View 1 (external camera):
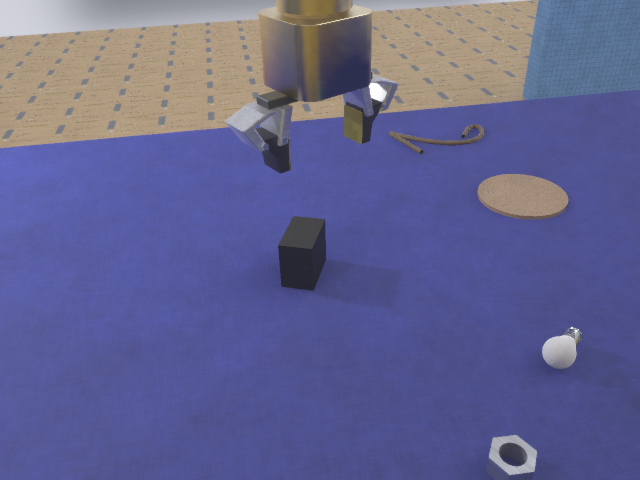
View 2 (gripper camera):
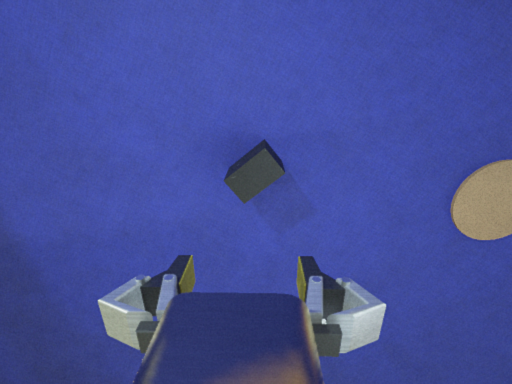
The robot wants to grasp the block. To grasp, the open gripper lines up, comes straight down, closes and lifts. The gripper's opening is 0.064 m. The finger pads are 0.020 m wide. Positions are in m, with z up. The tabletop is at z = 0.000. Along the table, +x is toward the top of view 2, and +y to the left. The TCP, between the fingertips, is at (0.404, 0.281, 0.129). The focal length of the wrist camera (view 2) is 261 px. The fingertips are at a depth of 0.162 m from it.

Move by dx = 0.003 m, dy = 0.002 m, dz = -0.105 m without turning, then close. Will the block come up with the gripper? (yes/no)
no

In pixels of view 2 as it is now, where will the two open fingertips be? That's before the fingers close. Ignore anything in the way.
(217, 197) and (282, 198)

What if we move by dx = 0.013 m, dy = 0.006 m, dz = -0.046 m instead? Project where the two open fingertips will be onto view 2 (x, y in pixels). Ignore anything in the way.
(199, 215) and (282, 216)

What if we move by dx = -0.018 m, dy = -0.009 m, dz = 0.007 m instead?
(208, 298) and (311, 300)

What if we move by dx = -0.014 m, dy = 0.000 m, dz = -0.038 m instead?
(207, 252) and (290, 253)

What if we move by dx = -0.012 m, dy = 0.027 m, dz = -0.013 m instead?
(161, 270) and (253, 271)
